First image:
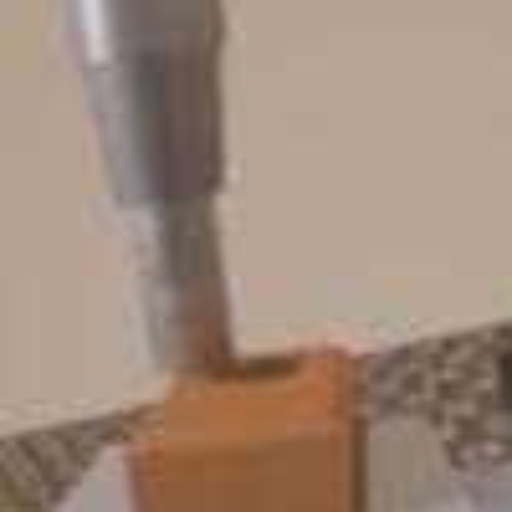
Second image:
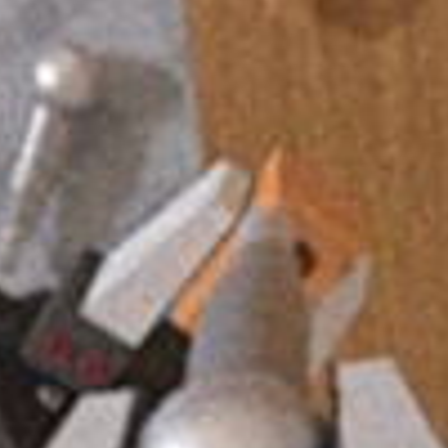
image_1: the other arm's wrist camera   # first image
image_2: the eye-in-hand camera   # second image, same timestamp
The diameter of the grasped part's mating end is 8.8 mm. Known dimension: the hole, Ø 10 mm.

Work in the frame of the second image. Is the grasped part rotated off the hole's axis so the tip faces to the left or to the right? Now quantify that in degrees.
right, 1°

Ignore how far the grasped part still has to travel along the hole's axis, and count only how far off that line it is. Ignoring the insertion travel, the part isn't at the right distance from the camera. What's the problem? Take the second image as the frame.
It's too close to the camera.

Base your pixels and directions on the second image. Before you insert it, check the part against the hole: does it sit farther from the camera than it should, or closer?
Closer

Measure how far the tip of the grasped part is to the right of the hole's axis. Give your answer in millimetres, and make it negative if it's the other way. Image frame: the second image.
-3.7

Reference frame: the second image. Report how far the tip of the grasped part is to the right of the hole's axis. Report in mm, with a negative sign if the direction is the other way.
-3.7
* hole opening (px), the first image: (256, 371)
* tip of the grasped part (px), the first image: (195, 366)
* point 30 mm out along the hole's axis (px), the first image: (217, 64)
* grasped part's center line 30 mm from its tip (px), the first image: (152, 68)
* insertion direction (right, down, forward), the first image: [0.10, 0.97, 0.22]
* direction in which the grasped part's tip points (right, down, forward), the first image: [0.11, 0.97, 0.24]
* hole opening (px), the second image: (288, 264)
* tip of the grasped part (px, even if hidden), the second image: (266, 230)
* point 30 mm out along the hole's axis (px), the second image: (286, 351)
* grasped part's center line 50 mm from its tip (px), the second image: (248, 388)
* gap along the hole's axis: 0.5 mm
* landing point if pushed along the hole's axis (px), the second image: (266, 229)
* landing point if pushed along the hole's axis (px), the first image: (196, 370)

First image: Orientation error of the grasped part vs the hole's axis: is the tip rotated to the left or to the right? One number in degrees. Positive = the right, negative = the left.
1

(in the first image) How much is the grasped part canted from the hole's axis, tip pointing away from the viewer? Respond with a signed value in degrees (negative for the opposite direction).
1
